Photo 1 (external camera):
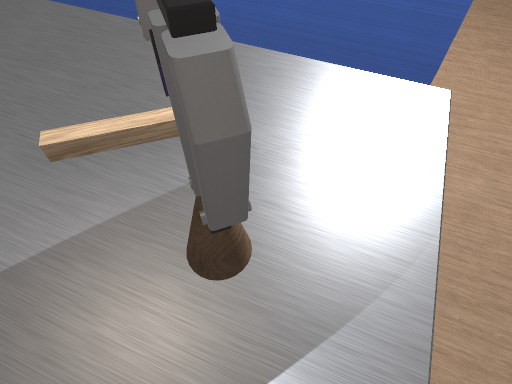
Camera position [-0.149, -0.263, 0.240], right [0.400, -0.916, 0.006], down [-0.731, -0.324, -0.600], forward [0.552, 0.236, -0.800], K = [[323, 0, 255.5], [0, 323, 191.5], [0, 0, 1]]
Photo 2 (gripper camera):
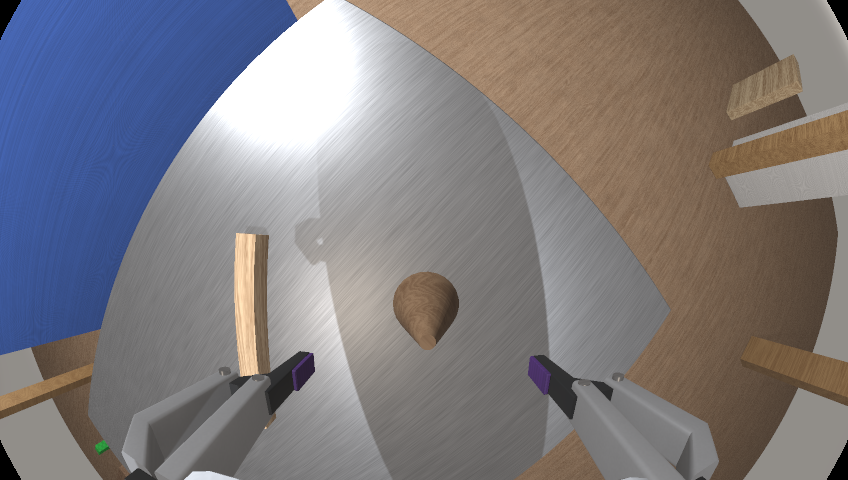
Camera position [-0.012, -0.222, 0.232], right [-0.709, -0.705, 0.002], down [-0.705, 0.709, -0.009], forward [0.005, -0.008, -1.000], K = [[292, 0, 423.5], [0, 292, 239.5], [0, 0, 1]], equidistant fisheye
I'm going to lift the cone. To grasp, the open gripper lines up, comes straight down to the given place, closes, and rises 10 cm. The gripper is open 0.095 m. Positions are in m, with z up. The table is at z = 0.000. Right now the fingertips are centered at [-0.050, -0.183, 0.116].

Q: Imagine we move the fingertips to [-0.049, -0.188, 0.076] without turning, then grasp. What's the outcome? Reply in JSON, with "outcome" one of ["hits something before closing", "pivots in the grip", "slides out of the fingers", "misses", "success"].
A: {"outcome": "success"}

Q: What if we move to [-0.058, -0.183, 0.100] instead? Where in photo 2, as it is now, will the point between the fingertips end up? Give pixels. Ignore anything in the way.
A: [434, 366]

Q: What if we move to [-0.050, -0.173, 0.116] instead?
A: [405, 383]
